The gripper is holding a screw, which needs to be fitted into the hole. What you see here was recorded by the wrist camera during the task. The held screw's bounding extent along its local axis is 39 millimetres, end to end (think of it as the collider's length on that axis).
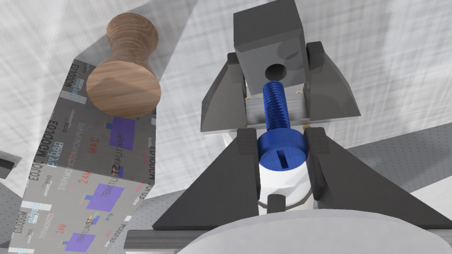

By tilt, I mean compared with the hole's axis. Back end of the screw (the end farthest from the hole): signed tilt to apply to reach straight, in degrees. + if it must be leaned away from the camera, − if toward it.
-2°

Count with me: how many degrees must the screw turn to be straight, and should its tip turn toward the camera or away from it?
2 degrees, away from the camera.

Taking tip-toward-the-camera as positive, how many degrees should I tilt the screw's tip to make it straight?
-2 degrees

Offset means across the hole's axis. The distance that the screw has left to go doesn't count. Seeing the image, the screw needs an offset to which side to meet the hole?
The right

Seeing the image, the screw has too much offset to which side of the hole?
The left
